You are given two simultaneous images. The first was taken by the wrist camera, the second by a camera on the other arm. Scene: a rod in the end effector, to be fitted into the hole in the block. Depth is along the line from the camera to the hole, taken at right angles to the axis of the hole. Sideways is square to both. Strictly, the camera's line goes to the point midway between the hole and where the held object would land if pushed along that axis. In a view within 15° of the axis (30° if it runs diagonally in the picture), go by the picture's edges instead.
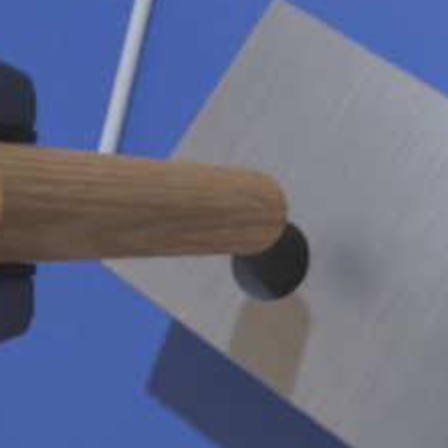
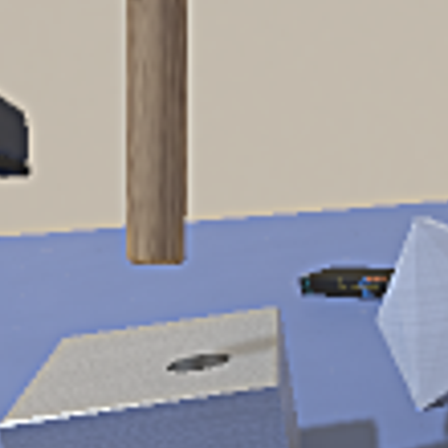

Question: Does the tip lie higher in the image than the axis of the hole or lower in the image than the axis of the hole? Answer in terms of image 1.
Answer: higher
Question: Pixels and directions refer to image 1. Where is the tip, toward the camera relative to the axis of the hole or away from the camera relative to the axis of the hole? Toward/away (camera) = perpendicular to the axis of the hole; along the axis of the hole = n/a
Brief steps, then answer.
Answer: Image 1: tip at (250, 211), hole at (270, 259)
Image 2: tip at (156, 263), hole at (199, 362)
Let g be the gap along the axis, d the offset away from image 1's camera, and s the offset downward in image 1
s ≈ -6.0 mm
In image 1 it looks 6.4 mm out along the axis: 0.4 g + 0.91 d + 0.03 s = 6.4
In image 2 it looks 25.2 mm out along the axis: 0.97 g - 0.23 d = 25.2
Solving: g = 25.1 mm, d = -3.8 mm
Final answer: toward
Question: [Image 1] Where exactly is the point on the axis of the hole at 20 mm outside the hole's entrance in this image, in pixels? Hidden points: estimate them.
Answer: (227, 239)
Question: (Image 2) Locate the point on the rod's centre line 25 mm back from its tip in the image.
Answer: (156, 157)
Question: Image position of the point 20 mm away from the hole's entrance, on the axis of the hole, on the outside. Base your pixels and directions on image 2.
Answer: (184, 282)
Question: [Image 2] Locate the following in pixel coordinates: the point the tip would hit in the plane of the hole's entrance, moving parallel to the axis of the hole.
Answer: (174, 363)
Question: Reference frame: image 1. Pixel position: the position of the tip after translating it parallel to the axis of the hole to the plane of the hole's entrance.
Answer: (302, 239)
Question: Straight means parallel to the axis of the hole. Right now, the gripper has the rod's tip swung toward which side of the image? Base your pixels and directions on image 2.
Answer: Left
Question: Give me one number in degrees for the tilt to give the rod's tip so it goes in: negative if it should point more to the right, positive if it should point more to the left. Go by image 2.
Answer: -10°
